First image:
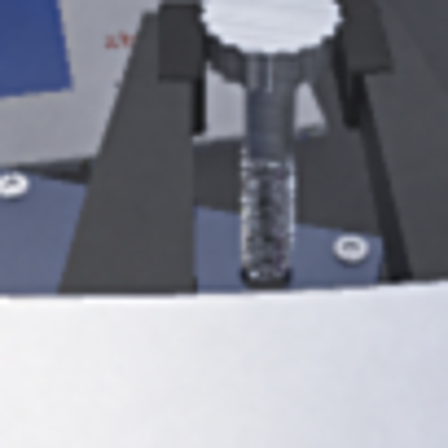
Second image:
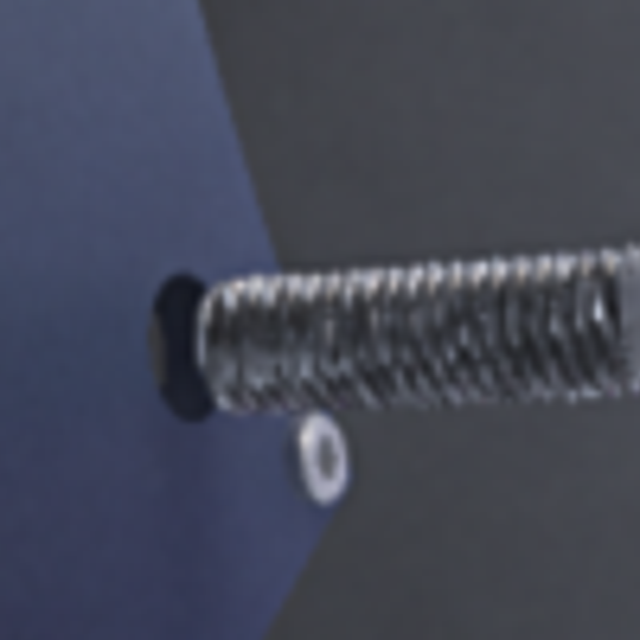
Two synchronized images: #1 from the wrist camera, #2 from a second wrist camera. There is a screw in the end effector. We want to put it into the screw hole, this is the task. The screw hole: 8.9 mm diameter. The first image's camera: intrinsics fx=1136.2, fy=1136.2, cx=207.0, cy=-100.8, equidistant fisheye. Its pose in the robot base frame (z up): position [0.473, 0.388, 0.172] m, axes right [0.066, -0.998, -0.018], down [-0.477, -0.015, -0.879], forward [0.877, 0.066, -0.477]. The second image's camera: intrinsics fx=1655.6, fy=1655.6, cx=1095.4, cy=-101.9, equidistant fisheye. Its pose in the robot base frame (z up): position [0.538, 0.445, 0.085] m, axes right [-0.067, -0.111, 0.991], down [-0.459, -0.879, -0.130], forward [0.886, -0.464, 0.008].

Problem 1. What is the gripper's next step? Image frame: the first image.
It's lined up and straight, so push it straight in.
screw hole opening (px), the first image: x=266, y=273
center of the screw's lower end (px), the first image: x=266, y=263
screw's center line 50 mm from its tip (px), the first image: x=271, y=14
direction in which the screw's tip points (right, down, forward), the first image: [0.02, 0.88, 0.48]
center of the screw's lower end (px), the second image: x=228, y=347
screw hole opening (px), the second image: x=189, y=347
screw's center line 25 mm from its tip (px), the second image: x=629, y=321
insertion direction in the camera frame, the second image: [-0.99, 0.13, -0.01]
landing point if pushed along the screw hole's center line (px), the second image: x=188, y=349
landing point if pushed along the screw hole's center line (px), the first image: x=266, y=274
